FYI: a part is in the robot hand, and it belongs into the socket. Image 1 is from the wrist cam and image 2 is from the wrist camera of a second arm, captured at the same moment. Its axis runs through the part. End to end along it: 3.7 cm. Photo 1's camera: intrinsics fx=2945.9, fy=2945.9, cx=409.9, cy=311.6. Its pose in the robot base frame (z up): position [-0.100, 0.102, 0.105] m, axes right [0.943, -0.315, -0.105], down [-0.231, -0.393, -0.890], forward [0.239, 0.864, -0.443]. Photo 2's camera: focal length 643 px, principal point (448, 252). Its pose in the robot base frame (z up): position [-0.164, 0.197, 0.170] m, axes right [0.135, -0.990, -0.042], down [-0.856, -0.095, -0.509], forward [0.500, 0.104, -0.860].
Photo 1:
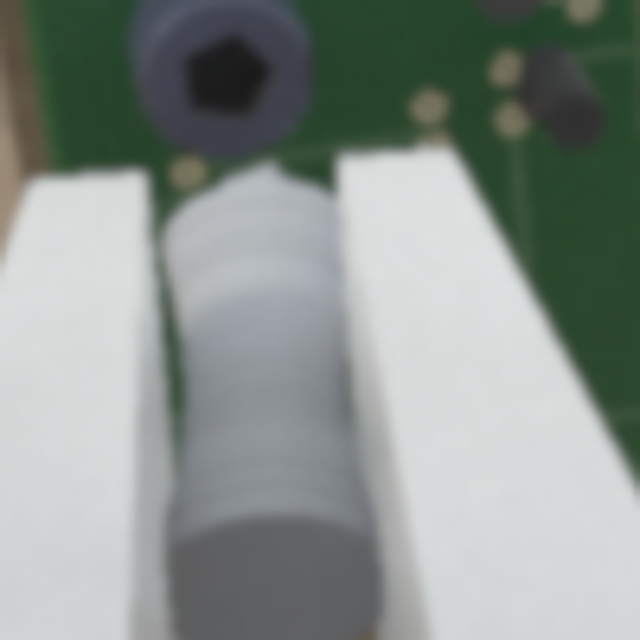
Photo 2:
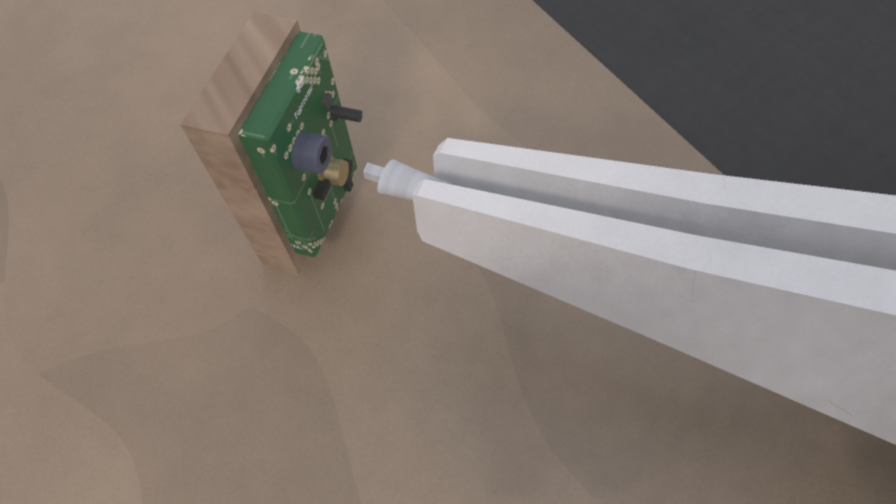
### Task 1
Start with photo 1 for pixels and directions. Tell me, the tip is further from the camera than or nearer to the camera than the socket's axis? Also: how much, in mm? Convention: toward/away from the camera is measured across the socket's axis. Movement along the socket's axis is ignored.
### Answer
Further, 2.4 mm

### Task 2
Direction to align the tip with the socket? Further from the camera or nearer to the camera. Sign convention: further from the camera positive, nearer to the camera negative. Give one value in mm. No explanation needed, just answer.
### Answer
-2.4

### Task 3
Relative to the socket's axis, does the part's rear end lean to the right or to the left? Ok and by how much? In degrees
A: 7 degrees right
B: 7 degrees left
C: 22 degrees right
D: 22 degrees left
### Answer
B

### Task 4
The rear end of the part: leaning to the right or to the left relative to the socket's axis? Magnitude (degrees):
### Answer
Left, 7 degrees
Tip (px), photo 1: (261, 199)
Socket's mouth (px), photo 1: (227, 80)
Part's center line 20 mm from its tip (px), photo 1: (266, 384)
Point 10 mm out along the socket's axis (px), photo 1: (250, 150)
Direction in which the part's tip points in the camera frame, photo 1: [-0.05, -0.44, 0.89]
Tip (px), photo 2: (367, 169)
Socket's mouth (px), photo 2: (324, 155)
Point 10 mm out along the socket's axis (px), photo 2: (362, 163)
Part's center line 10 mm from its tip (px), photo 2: (403, 181)
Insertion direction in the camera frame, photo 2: [-0.96, -0.22, 0.18]
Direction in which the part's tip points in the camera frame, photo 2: [-0.92, -0.32, 0.23]
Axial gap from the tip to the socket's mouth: 10.8 mm
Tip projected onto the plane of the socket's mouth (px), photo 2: (326, 161)
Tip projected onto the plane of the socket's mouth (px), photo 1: (237, 121)
